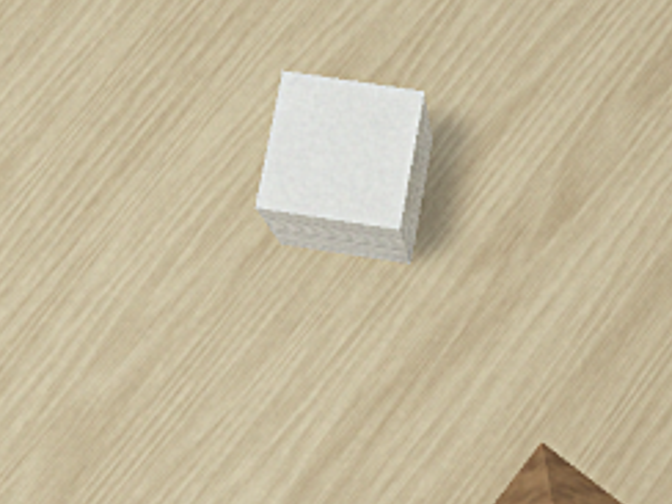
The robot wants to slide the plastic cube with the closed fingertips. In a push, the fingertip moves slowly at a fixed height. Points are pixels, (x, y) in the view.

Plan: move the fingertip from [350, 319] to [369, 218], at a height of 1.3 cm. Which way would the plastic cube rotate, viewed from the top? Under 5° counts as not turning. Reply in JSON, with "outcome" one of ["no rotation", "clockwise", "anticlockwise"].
{"outcome": "anticlockwise"}
